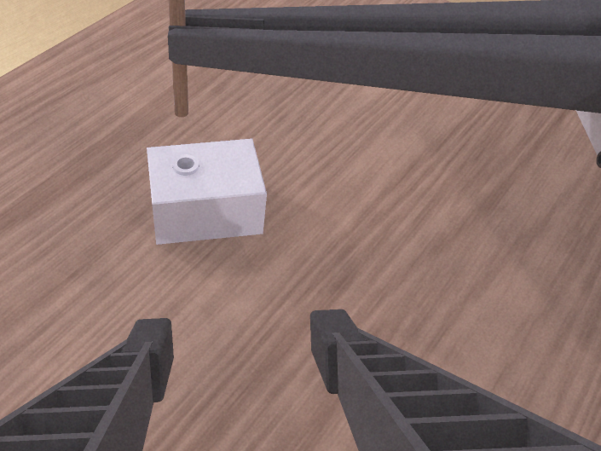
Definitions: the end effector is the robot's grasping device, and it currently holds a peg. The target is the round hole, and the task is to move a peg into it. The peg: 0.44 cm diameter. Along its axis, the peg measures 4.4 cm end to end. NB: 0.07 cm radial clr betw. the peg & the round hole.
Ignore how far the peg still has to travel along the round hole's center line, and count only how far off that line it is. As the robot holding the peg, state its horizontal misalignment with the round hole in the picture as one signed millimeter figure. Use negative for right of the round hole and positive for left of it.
+0.6 mm
